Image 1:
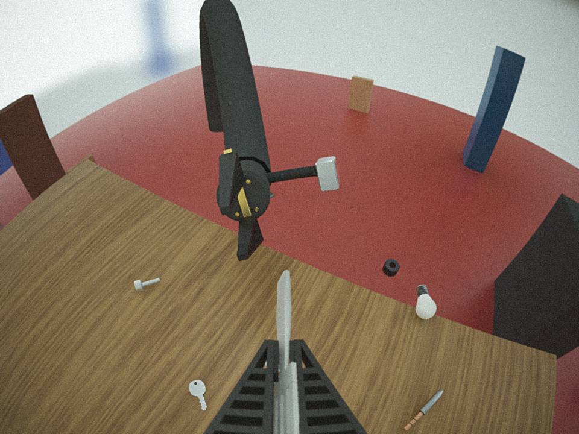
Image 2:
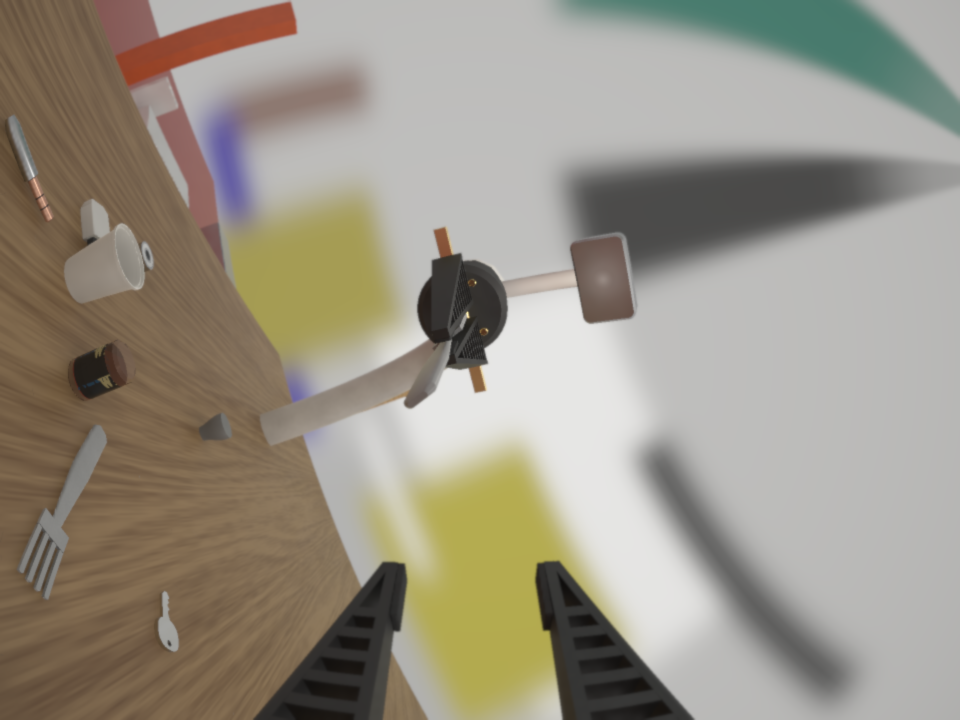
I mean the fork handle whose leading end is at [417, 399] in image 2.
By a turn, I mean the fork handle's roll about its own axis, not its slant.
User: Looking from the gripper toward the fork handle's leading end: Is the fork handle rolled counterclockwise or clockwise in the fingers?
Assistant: Clockwise
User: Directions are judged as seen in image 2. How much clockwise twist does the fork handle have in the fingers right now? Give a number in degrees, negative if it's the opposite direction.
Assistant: -25
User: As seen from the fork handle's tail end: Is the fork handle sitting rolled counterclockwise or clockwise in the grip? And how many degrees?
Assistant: Clockwise, 25°
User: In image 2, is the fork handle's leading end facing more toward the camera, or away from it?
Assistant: Toward
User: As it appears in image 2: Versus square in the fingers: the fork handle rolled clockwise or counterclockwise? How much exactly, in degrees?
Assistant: Counterclockwise, 25°
